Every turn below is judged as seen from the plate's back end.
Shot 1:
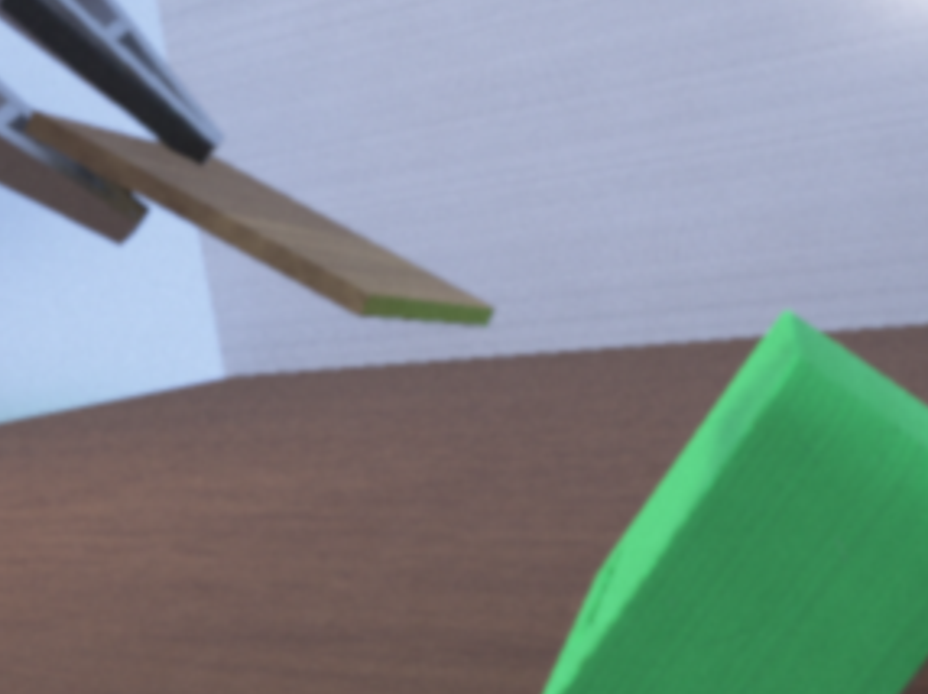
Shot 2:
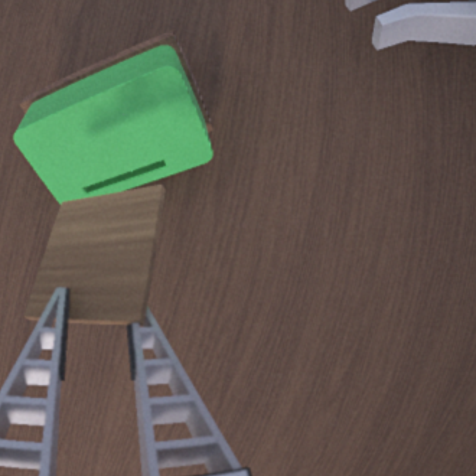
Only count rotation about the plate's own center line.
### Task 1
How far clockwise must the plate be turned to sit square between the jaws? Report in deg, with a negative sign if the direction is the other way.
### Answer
30
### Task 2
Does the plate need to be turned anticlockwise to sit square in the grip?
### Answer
no
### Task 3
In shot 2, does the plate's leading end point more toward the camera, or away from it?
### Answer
away
